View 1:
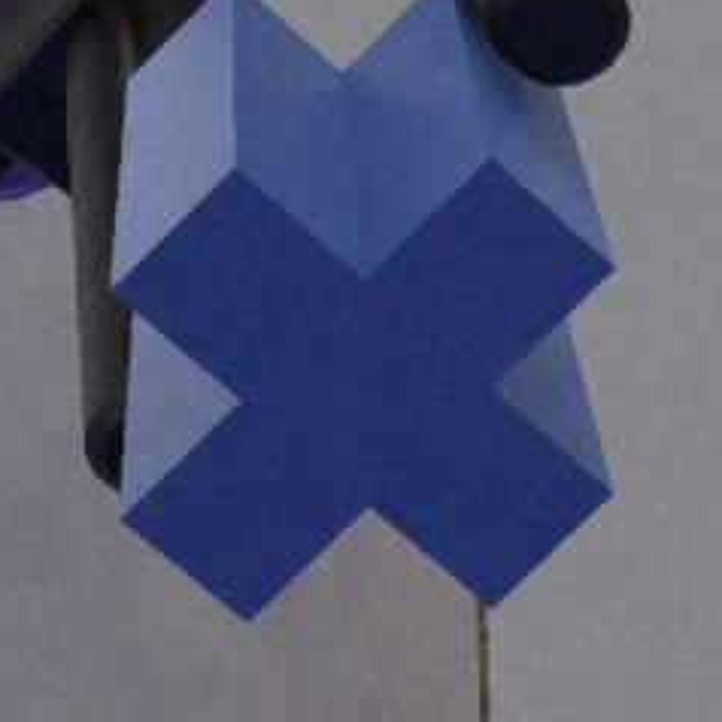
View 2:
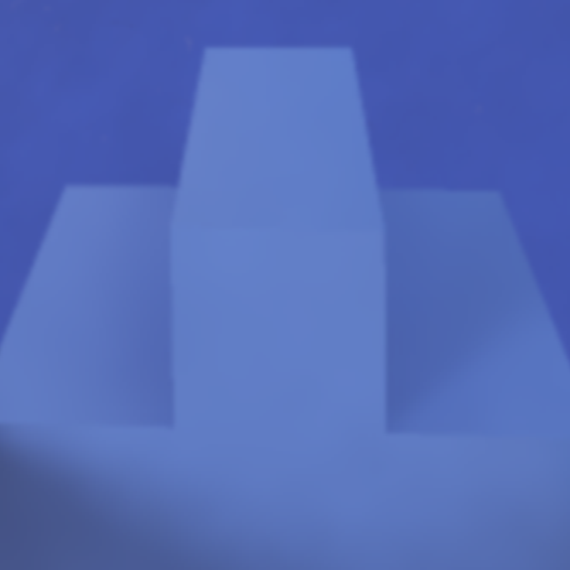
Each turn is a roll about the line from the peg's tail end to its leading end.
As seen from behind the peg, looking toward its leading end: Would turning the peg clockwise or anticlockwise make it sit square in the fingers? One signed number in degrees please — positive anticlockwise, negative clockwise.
-3
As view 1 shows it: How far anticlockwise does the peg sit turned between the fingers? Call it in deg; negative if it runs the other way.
-3
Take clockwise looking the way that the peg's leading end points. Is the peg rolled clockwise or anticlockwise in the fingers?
anticlockwise
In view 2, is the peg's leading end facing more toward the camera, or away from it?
away
